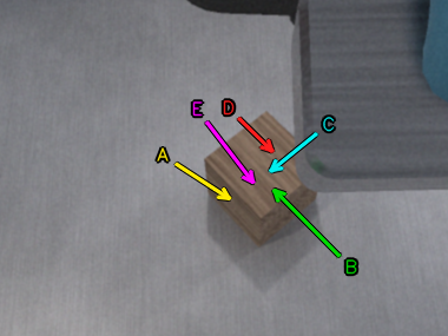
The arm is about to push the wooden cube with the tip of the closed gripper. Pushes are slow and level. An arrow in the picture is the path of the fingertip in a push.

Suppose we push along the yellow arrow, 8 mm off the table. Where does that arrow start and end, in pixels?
From (176, 164) to (228, 198)

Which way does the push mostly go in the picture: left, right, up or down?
right

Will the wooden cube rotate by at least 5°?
Yes
